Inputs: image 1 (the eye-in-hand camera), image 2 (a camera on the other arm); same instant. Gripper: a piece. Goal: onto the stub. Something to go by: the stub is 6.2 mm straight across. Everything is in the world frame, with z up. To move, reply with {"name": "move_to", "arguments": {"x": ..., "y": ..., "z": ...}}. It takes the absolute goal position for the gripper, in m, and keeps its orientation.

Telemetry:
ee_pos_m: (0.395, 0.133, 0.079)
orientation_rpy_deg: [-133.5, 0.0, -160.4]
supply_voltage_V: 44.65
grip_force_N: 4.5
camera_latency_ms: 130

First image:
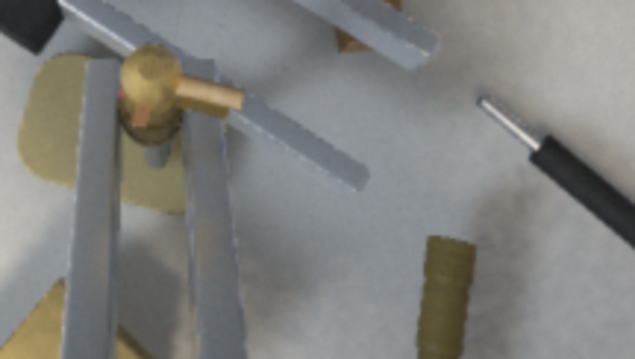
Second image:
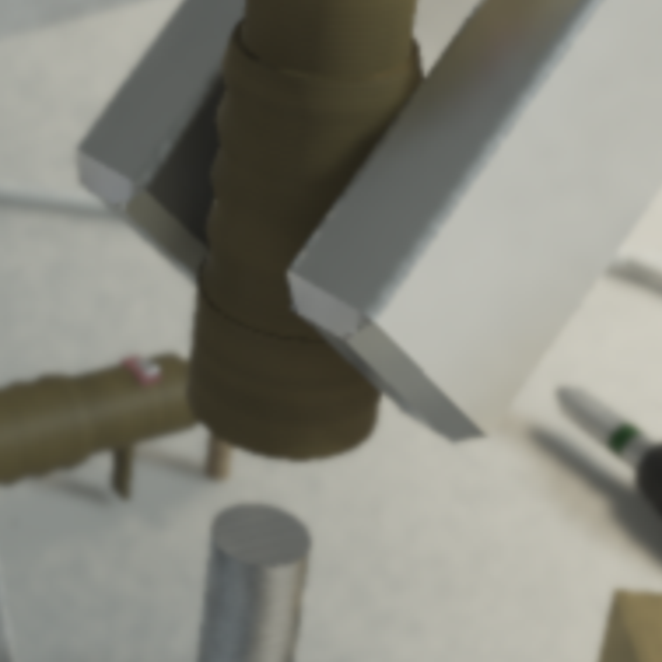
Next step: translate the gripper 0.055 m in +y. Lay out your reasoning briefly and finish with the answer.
Now at (0.395, 0.133, 0.079)
Move by (0.000, 0.055, 0.000)
x: 0.395 + 0.000 = 0.395
y: 0.133 + 0.055 = 0.188
z: 0.079 + 0.000 = 0.079
Answer: {"name": "move_to", "arguments": {"x": 0.395, "y": 0.188, "z": 0.079}}
